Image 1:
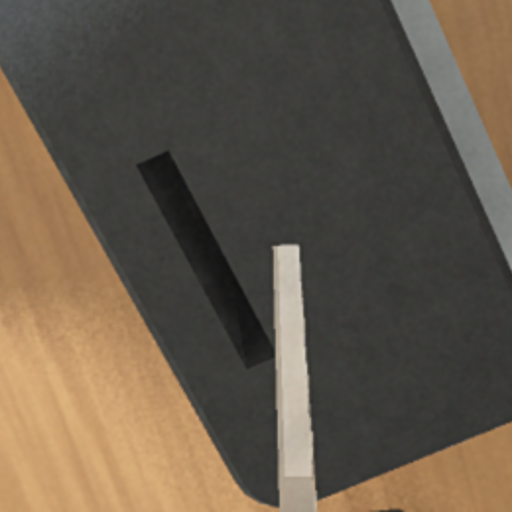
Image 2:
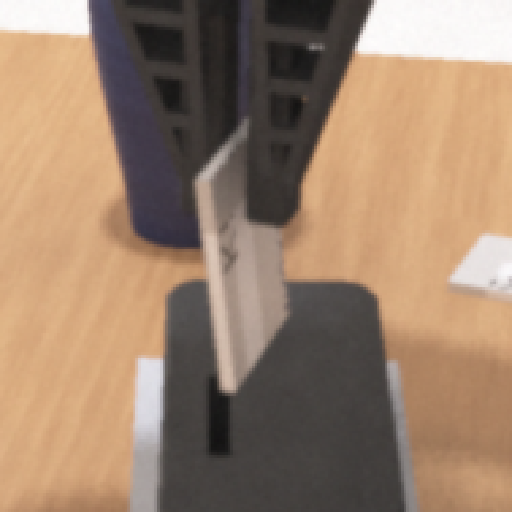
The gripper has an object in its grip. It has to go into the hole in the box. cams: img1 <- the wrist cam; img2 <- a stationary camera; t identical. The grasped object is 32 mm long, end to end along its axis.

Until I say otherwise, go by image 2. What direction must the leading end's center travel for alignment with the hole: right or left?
left
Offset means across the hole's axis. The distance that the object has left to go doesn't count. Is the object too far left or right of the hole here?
right
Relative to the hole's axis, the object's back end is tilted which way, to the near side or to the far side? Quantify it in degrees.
near side, 0.5°
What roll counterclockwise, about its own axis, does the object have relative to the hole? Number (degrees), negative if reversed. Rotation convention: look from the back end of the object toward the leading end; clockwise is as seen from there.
-19.9
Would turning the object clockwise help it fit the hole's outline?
No.
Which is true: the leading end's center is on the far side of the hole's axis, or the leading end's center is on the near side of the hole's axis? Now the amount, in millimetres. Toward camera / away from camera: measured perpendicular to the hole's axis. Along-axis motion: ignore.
near side, 4.2 mm
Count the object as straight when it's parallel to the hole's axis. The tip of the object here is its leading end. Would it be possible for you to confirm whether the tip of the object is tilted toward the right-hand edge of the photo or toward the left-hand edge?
It is tilted toward the right-hand edge.
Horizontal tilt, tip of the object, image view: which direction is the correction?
Left
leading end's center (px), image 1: [294, 361]
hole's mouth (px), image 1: [208, 263]
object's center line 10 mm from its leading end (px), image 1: [298, 451]
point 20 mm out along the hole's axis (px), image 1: [227, 407]
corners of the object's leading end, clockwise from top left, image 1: [273, 244], [298, 243], [314, 469], [290, 469]
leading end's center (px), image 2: [256, 352]
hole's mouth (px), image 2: [219, 414]
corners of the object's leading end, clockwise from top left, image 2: [276, 313], [289, 314], [235, 392], [221, 391]
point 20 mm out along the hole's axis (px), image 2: [221, 291]
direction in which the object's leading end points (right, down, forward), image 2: [0.12, 0.82, 0.56]
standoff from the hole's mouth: 12.5 mm
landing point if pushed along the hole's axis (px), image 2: [254, 428]
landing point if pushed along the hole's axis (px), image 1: [275, 276]
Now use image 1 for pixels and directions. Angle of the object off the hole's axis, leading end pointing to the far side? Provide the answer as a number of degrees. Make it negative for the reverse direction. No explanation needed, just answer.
-2.3
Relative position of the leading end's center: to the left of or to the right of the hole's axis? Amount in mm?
right, 6.1 mm
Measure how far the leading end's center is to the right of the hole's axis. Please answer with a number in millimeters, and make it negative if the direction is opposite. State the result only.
6.1
